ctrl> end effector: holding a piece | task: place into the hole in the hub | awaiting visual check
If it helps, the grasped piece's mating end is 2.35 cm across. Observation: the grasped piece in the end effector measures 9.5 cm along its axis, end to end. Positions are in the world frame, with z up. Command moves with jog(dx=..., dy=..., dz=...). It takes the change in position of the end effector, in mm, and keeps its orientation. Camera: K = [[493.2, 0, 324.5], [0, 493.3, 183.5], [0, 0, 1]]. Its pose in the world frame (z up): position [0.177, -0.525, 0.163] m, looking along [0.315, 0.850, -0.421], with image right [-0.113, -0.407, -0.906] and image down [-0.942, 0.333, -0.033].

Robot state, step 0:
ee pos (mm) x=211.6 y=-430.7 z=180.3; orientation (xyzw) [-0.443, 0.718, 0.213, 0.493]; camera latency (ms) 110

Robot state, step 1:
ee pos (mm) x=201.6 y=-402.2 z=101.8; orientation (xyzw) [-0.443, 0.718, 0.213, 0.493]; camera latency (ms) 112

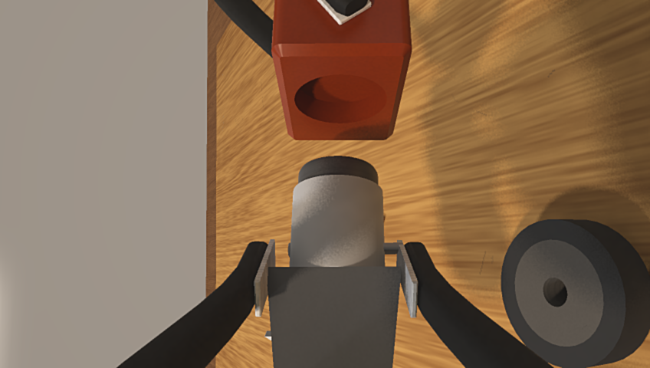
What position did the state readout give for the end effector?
x=201.6 y=-402.2 z=101.8
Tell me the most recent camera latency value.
112 ms
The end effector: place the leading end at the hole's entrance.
jog(dx=10.8, dy=-22.7, dz=8.8)
